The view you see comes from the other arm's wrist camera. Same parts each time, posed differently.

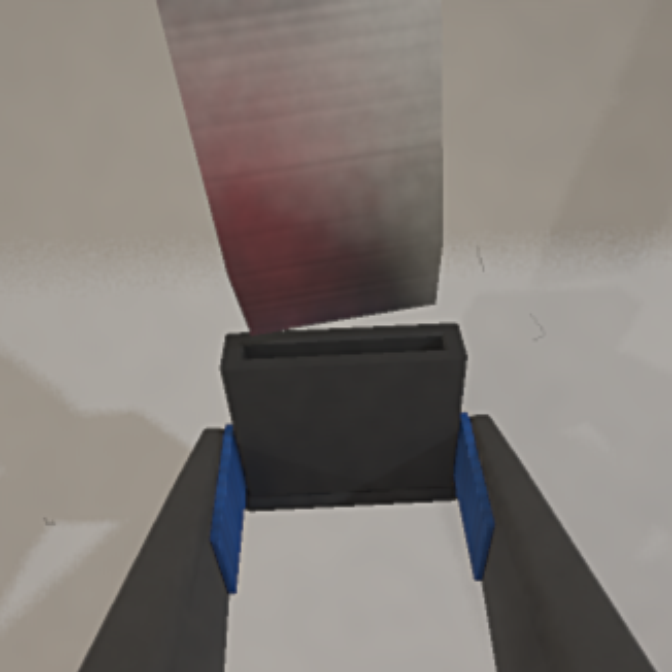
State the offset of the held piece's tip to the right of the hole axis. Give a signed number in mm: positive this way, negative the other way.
0
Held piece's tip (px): [343, 318]

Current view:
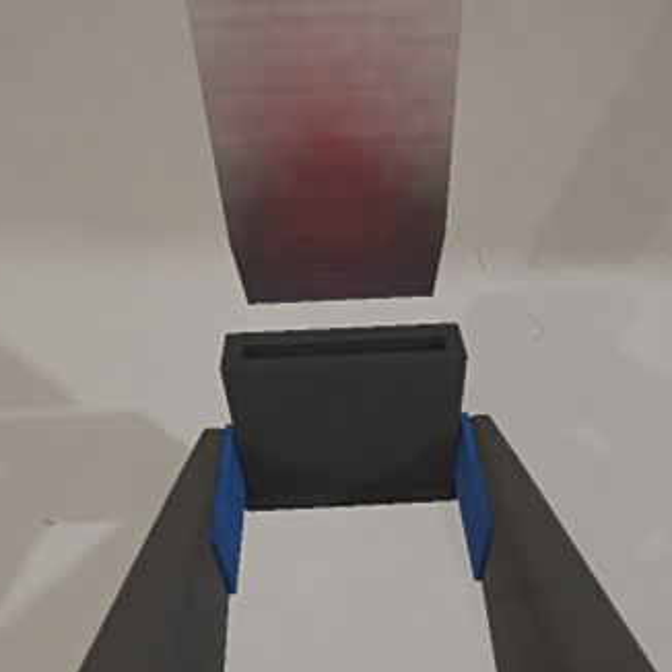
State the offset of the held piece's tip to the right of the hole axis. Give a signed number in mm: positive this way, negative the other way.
0
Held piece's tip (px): [340, 298]

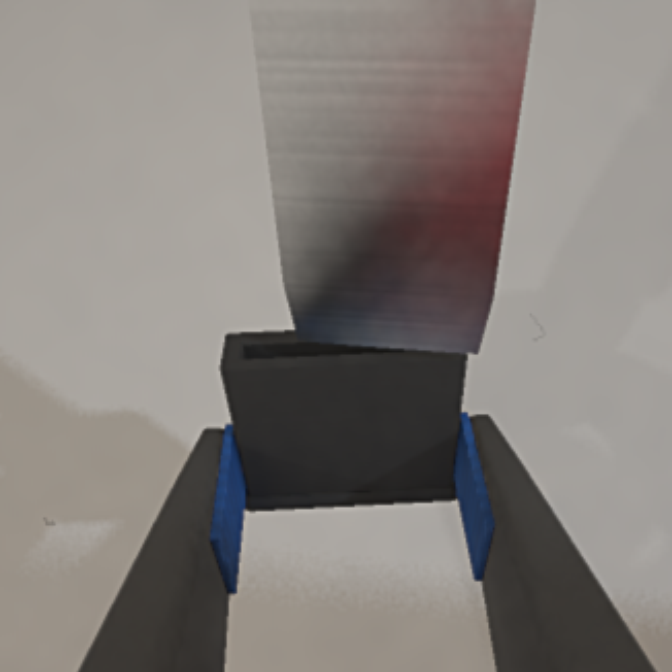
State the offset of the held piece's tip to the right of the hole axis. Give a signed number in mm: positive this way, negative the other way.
+6
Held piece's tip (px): [386, 345]
